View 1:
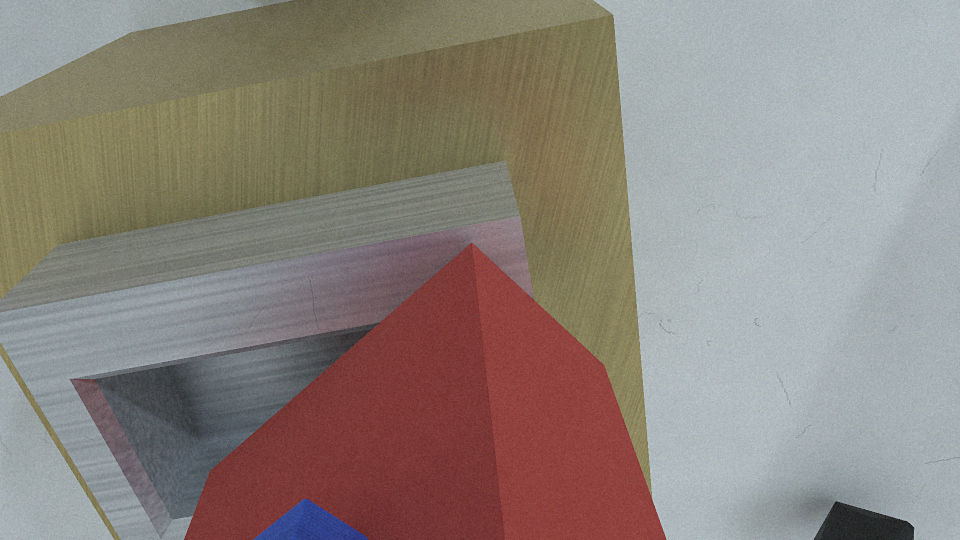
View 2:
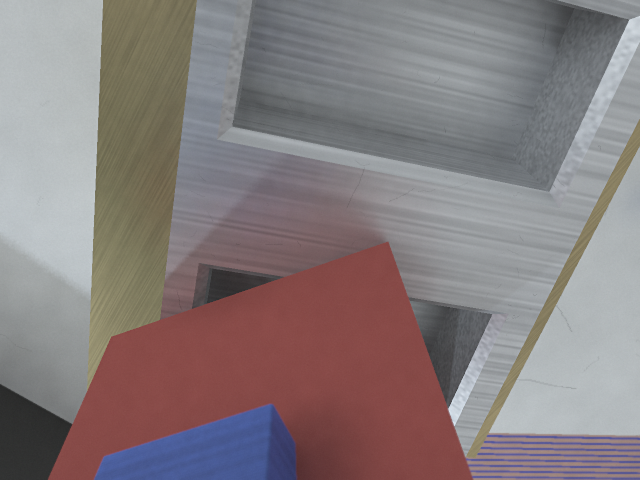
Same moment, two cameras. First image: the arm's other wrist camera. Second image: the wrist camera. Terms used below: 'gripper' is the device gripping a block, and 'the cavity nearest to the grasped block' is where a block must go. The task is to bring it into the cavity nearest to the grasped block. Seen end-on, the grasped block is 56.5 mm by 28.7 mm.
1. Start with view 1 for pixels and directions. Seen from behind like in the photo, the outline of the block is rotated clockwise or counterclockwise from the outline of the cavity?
counterclockwise

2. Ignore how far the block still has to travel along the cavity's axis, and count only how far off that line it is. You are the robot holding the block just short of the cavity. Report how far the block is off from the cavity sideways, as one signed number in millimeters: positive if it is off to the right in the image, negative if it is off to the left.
+13.1 mm

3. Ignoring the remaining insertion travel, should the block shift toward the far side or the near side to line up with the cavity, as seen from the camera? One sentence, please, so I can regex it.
It should shift toward the far side.

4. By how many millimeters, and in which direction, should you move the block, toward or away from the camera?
4.2 mm away from the camera
